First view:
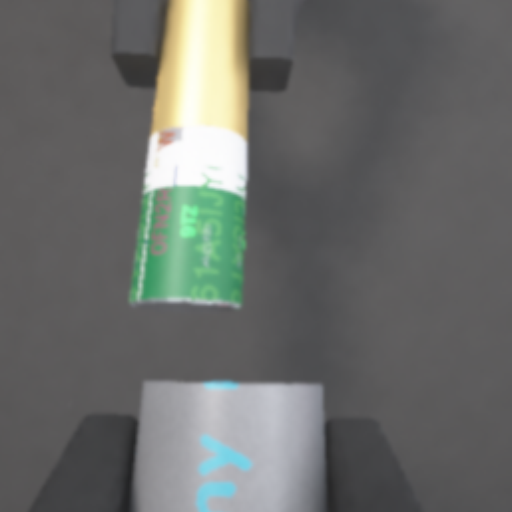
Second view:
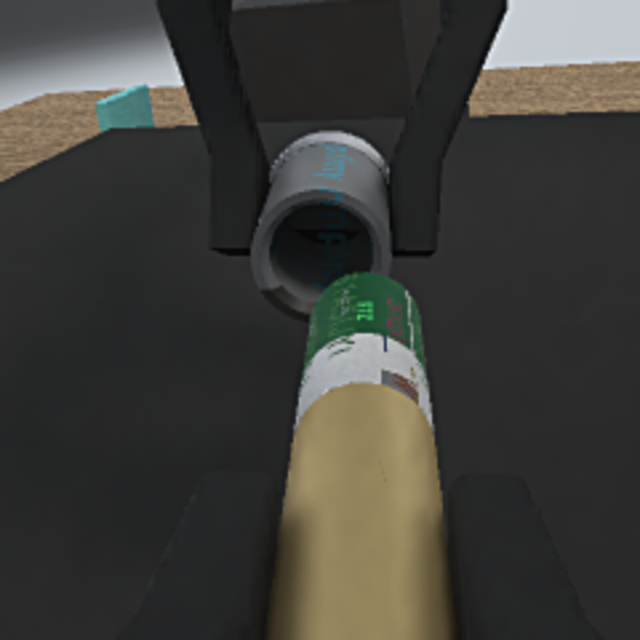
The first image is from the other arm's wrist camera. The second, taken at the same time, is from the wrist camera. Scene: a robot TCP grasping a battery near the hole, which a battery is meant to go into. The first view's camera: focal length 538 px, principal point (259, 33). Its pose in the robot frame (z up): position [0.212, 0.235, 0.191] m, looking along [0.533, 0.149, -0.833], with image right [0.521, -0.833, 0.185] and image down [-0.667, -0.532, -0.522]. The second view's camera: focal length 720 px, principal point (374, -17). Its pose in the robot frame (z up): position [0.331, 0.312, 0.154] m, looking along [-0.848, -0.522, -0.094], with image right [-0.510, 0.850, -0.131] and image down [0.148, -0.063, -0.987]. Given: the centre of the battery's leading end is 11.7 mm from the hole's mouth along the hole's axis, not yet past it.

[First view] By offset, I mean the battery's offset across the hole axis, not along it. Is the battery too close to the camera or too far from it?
Too far
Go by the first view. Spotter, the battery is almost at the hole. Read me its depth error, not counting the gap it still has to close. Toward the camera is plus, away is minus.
-7.7 mm
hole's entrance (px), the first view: (233, 382)
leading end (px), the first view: (186, 307)
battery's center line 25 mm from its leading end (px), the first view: (196, 176)
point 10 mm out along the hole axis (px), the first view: (235, 314)
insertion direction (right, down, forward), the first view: [-0.01, 0.84, -0.54]
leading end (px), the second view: (365, 323)
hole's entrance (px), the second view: (321, 257)
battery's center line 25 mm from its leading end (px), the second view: (364, 414)
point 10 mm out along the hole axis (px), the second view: (317, 282)
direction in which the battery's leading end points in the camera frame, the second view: [0.00, -0.10, 0.99]
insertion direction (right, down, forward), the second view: [0.00, -0.10, 0.99]
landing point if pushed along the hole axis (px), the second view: (365, 291)
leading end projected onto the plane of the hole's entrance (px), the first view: (180, 381)
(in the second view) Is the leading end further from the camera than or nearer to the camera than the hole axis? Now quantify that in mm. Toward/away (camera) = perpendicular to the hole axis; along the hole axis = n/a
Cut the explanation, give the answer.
6.7 mm further
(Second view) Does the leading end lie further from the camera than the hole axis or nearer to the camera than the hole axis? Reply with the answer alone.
further
